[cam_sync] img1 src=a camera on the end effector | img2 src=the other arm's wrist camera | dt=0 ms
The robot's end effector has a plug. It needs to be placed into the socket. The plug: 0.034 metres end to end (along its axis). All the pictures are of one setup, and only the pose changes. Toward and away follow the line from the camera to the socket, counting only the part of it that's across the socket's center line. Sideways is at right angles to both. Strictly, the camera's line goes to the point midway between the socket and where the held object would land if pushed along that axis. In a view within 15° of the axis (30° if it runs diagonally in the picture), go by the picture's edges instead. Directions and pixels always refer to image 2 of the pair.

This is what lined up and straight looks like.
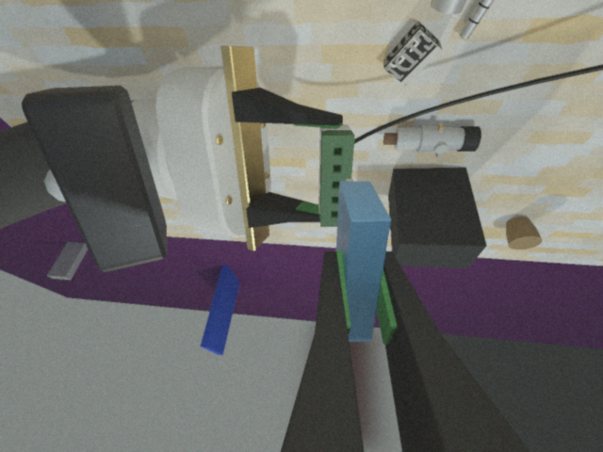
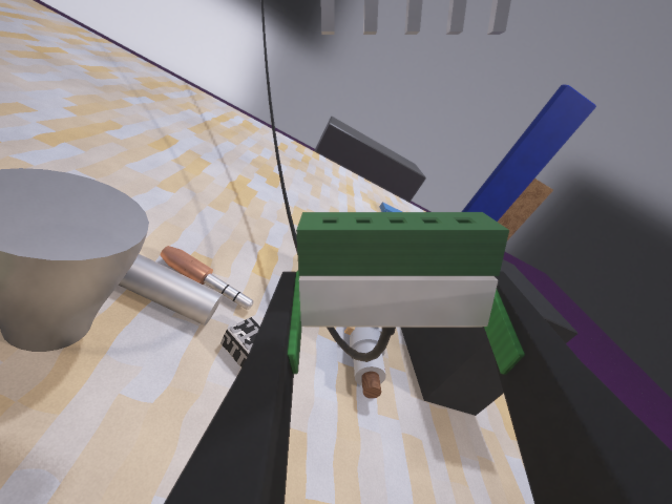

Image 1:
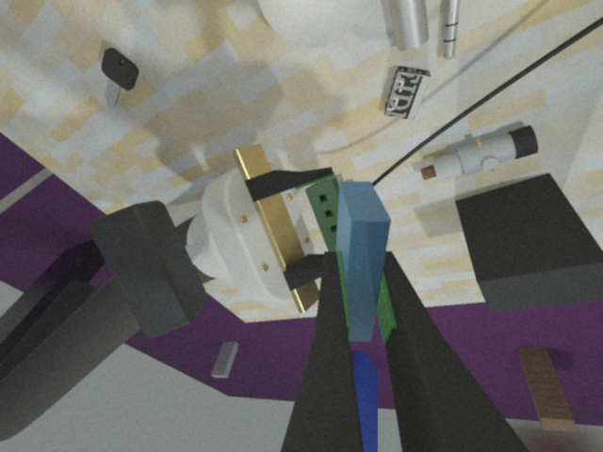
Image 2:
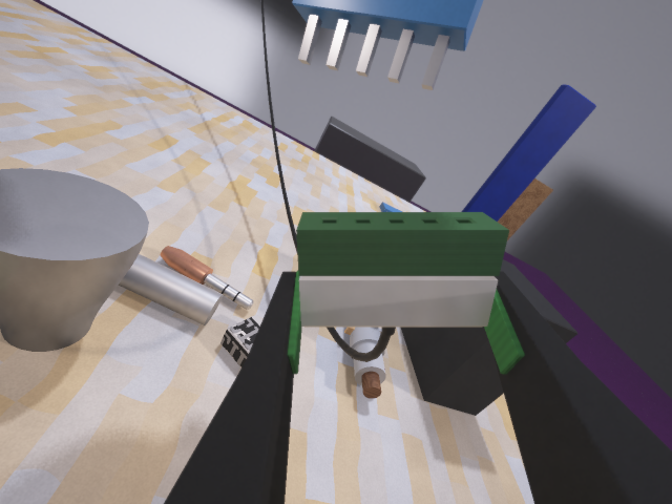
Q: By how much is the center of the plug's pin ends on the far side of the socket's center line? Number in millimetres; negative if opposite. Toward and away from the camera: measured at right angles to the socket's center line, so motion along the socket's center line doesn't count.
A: 13.0

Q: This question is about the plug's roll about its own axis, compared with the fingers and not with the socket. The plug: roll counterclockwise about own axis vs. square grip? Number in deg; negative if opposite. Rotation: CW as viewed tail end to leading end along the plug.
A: 0

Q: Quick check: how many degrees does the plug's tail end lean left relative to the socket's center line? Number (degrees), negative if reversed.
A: -16

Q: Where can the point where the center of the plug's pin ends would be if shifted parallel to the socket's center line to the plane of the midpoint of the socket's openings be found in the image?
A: [358, 204]

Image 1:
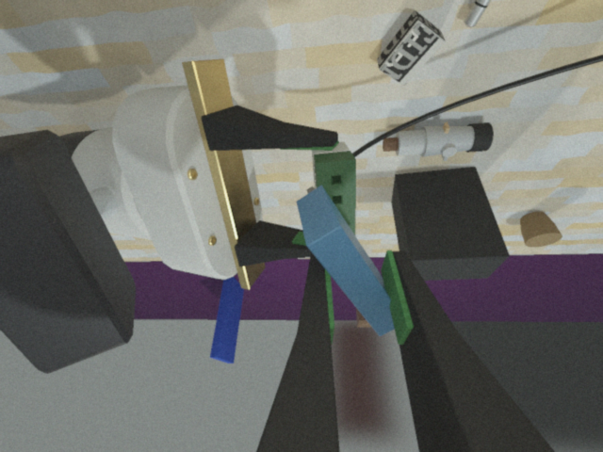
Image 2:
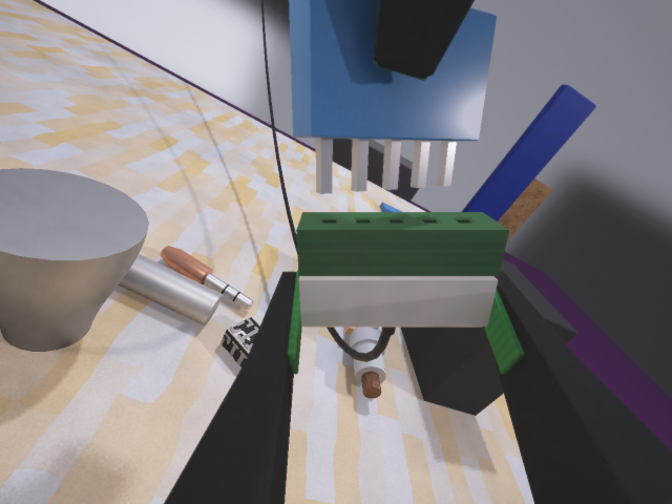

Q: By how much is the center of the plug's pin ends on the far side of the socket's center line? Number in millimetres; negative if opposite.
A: -2.8

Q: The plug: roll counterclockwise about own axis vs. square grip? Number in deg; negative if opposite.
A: 32

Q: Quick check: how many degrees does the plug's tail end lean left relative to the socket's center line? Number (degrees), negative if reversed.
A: 0

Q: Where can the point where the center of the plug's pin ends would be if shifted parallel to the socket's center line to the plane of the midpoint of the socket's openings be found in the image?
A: [387, 223]

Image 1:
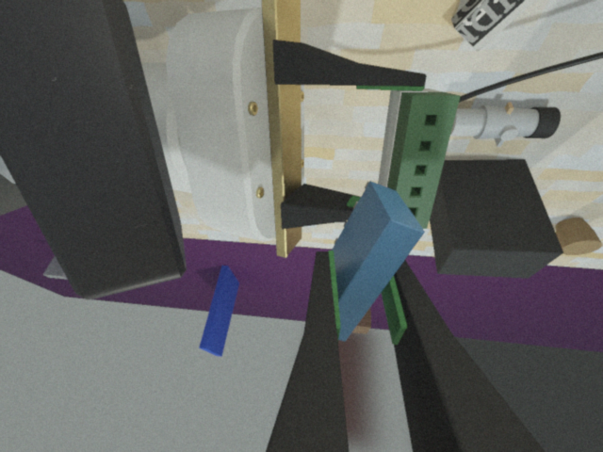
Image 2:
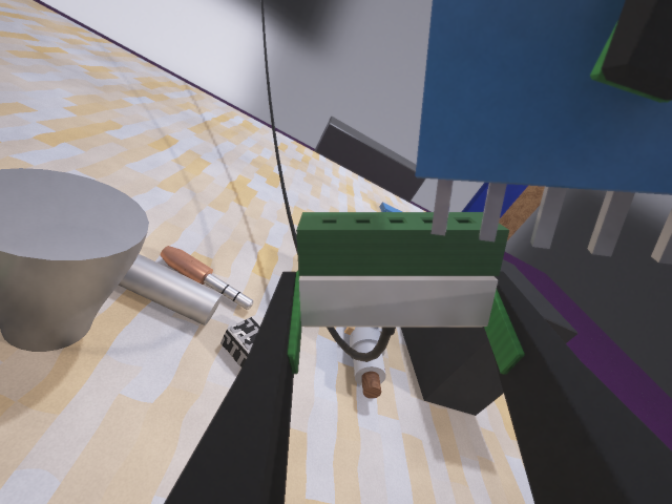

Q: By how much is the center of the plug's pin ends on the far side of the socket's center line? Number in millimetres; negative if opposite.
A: -14.9

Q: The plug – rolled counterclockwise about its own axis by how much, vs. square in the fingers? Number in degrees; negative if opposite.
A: -23

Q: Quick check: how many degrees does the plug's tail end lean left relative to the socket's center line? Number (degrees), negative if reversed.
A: 0

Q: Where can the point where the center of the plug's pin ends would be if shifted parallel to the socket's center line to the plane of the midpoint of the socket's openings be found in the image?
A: [534, 262]

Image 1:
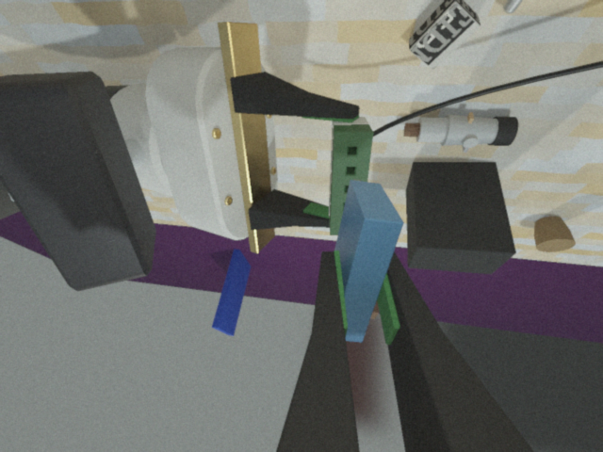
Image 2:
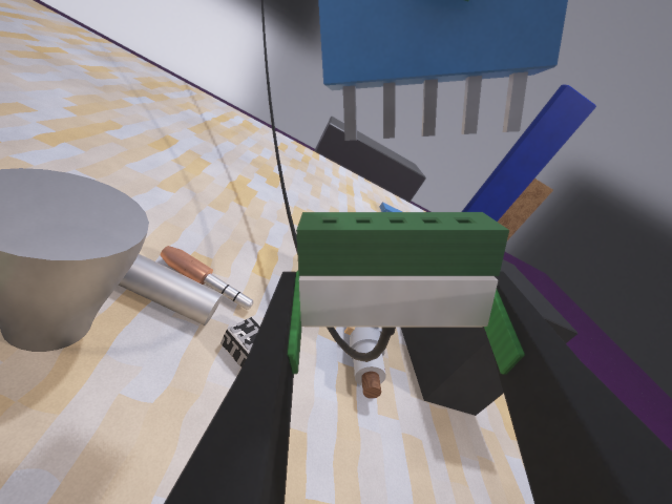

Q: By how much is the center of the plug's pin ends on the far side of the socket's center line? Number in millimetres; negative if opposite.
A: -1.0

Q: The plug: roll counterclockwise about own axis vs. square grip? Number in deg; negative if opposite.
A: -8

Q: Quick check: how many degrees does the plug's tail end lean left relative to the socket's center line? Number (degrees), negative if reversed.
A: 4

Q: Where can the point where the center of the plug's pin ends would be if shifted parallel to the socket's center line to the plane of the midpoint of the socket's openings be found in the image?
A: [418, 223]

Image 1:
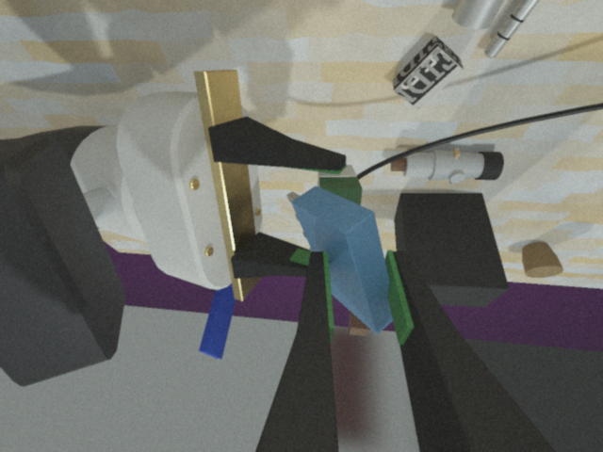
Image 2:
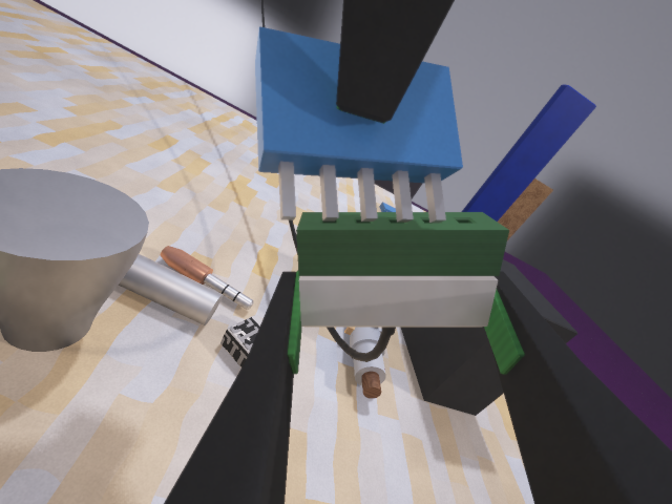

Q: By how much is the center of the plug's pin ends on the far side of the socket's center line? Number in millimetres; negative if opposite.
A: -13.4

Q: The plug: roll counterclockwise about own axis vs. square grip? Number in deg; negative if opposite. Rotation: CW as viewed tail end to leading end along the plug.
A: 21

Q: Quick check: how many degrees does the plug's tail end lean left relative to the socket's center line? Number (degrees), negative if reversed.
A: 9

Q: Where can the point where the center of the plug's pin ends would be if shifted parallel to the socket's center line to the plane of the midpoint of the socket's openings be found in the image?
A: [368, 238]
